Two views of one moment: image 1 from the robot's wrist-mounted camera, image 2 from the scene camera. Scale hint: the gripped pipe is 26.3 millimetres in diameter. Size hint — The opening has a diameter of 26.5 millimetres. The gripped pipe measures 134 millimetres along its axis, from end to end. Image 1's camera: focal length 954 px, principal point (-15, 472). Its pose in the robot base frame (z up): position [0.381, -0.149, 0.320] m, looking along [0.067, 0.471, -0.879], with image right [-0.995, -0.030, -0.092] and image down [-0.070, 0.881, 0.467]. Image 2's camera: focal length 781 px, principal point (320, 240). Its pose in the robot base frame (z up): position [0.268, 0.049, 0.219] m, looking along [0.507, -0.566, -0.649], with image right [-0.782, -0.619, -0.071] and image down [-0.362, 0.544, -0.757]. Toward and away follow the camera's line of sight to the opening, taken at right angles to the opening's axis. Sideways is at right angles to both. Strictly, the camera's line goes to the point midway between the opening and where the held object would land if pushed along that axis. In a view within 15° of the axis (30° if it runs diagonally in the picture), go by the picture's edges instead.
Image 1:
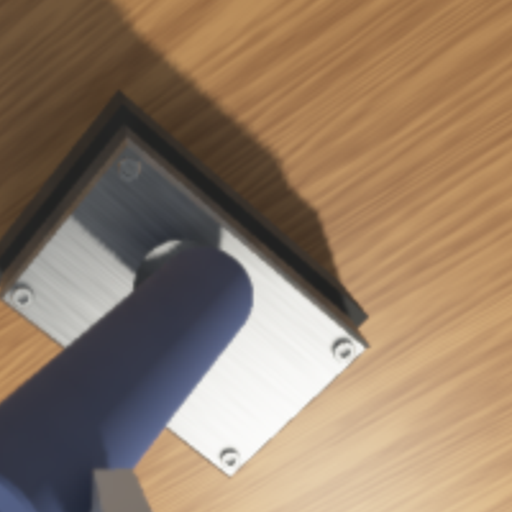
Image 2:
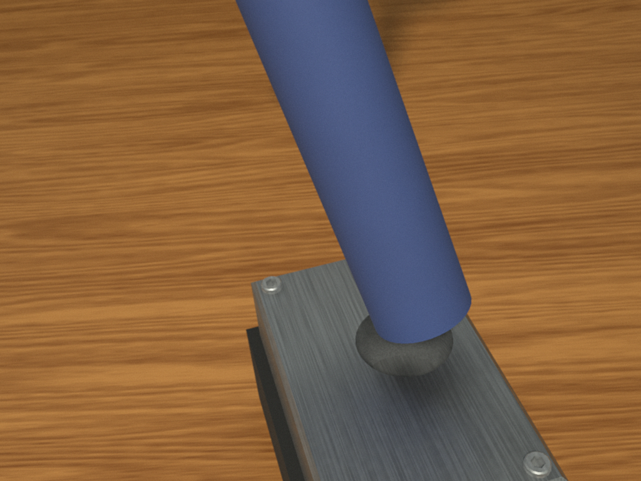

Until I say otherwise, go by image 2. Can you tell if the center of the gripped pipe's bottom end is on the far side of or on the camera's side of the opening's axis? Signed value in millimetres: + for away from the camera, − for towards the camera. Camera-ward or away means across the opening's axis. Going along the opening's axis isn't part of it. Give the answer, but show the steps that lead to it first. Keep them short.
Image 2: tip at (422, 310), opening at (403, 338)
Image 1: tip at (203, 296), opening at (181, 287)
Let g be the gap along the axis, d the offset away from image 2's camera, and s the offset to the right in image 2
s ≈ 4.8 mm
In image 2 it looks 7.3 mm out along the axis: 0.67 g + 0.74 d - 0.01 s = 7.3
In image 1 it looks 4.0 mm out along the axis: 0.31 g - 0.94 d - 0.17 s = 4.0
Solving: g = 12.2 mm, d = -1.1 mm
Final answer: -1.1

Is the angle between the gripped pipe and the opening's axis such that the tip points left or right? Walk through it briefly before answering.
Tip at (422, 310)
50 mm back along its center line: (356, 141)
If it were straight, that would be at (425, 151)
The difference has a component of 70.0 px left
At about 4.44 px/mm, that's 70.0 / 4.44 = 15.8 mm
Its back end leans asin(15.8 / 50) = 18° that way, so its tip points right
Final answer: Right

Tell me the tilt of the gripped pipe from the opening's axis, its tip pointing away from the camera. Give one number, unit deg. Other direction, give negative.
-11
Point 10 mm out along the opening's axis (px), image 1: (184, 298)
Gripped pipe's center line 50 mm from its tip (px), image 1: (143, 359)
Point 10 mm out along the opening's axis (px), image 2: (403, 313)
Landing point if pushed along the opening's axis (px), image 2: (421, 342)
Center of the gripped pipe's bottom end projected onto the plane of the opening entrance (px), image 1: (198, 282)
